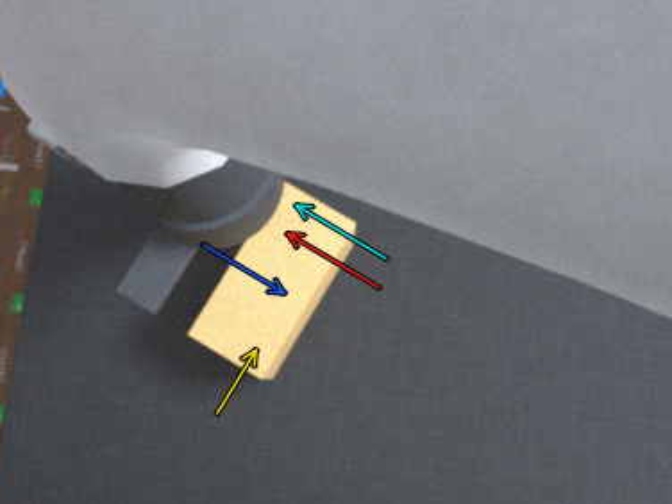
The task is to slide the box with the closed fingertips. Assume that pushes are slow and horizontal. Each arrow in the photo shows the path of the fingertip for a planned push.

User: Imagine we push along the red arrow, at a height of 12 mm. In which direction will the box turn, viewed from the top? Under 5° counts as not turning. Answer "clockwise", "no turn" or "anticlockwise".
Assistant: anticlockwise

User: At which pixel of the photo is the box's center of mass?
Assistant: (277, 286)

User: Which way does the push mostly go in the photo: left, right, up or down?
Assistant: left
